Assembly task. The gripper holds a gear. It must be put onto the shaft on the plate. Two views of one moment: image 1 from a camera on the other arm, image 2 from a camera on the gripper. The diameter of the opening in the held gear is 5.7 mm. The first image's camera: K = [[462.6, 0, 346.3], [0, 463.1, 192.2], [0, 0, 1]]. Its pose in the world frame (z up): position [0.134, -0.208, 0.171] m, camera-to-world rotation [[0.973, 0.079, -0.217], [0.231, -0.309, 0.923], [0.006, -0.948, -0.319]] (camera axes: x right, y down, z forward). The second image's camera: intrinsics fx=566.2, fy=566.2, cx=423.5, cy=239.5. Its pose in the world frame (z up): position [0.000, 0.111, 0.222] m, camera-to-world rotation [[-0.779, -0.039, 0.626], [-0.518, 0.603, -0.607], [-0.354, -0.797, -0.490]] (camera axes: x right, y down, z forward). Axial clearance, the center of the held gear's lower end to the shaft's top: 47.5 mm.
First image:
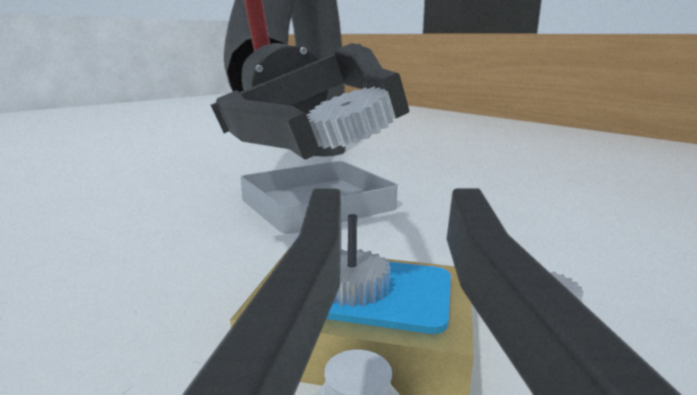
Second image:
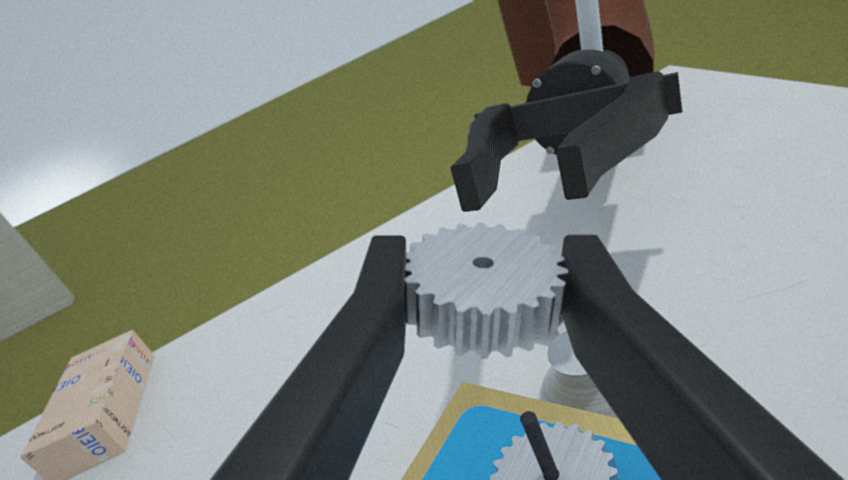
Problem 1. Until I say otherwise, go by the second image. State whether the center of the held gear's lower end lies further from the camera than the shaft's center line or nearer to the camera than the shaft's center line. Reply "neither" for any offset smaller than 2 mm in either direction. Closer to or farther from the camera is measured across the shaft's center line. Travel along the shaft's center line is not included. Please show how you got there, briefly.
The second image: lower end at [481, 304], shaft at [528, 417]
The first image: lower end at [354, 128], shaft at [352, 215]
Let g be the gap along the axis, d the offset away from the second image's camera, and s the offset to the right in the second image
s ≈ -0.1 mm
In the second image it looks 31.5 mm out along the axis: 0.65 g + 0.76 d = 31.5
In the first image it looks 44.0 mm out along the axis: 0.93 g - 0.32 d - 0.18 s = 44.0
Solving: g = 47.6 mm, d = 0.8 mm
=> neither

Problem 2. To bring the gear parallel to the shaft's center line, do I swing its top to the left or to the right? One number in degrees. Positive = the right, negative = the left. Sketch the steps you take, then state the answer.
Lower end at [481, 304]
10 mm back along its center line: [482, 273]
If it were straight, that would be at [469, 276]
The difference has a component of 13.0 px to the right
At about 3.8 px/mm, that's 13.0 / 3.8 = 3.4 mm
Its top leans asin(3.4 / 10) = 20° that way, so its lower end points to the left
=> -20
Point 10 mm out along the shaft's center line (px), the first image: [352, 198]
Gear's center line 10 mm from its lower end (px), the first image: [348, 110]
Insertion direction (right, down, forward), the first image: [-0.01, 0.95, 0.32]
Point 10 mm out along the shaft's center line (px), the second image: [519, 396]
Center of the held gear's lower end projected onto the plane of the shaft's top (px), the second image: [527, 416]
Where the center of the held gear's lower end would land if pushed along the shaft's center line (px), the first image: [353, 216]
